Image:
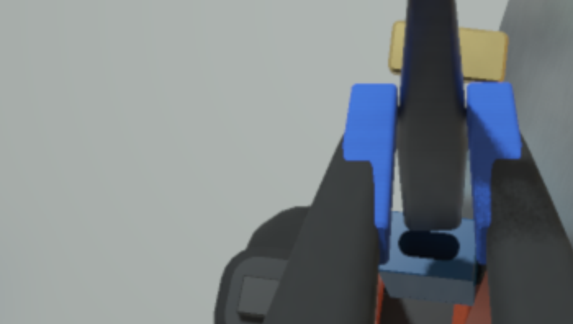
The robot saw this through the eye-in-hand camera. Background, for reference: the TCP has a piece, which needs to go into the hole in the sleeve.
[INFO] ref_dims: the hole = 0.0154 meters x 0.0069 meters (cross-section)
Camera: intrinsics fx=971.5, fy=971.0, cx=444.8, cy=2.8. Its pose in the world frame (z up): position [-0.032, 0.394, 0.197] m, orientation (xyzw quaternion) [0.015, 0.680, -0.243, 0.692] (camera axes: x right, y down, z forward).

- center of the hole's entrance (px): [428, 244]
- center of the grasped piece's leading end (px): [432, 224]
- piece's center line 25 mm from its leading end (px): [432, 192]
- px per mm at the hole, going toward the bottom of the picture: 4.1
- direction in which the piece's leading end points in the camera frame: [-0.01, 0.48, 0.88]

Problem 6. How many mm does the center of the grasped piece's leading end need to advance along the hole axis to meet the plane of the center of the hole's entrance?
Unclear when looking along the axis: about 0 to 24 mm. A side view would settle it.
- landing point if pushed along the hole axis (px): [434, 236]
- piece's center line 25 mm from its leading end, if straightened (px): [427, 197]

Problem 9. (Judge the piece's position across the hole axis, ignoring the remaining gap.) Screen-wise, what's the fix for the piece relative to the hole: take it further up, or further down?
Take it further down on the screen.

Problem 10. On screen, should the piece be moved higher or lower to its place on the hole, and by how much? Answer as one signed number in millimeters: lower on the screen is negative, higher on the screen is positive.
-2.0 mm

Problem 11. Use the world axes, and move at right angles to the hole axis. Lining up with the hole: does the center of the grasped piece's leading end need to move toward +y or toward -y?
+y

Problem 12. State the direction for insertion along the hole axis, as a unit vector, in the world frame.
[0.99, 0.06, -0.10]

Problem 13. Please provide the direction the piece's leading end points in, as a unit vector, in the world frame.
[0.99, 0.12, -0.07]

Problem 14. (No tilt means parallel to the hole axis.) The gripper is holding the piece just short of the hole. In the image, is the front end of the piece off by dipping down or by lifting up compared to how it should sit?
down

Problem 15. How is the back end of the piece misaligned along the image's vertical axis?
Tilted up

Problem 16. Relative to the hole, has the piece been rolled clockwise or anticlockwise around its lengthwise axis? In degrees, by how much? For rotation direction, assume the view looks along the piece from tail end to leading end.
7° anticlockwise

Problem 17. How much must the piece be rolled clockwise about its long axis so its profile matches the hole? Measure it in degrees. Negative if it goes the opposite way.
7

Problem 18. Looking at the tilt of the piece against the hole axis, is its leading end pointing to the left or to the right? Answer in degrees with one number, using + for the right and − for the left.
-2

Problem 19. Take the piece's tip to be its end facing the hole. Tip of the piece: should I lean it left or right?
Right.

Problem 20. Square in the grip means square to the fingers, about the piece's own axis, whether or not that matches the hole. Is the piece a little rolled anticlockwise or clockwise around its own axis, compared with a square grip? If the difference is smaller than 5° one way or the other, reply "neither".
neither
